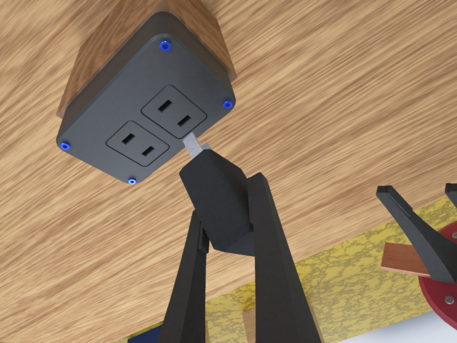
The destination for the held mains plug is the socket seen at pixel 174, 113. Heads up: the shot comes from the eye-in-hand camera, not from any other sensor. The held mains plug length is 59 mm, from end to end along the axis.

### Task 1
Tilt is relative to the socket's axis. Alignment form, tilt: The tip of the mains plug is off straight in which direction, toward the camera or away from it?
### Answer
The tip is off straight by 7° toward the camera.

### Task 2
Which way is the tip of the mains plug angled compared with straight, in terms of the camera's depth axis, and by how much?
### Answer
Toward the camera, 7°

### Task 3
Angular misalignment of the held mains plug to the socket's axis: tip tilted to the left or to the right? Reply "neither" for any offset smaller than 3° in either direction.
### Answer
left

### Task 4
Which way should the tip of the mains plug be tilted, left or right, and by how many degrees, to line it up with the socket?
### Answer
Right, 16 degrees

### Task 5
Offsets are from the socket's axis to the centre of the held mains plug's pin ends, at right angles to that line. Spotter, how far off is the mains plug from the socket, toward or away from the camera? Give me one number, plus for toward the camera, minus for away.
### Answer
-9 mm

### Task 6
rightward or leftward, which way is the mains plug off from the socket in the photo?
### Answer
rightward

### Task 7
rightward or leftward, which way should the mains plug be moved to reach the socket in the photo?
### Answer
leftward
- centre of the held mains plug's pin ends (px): (195, 141)
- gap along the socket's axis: 11 mm
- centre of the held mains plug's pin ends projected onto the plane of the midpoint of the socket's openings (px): (193, 127)
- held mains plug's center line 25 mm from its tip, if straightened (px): (200, 178)
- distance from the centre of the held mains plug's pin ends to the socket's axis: 13 mm
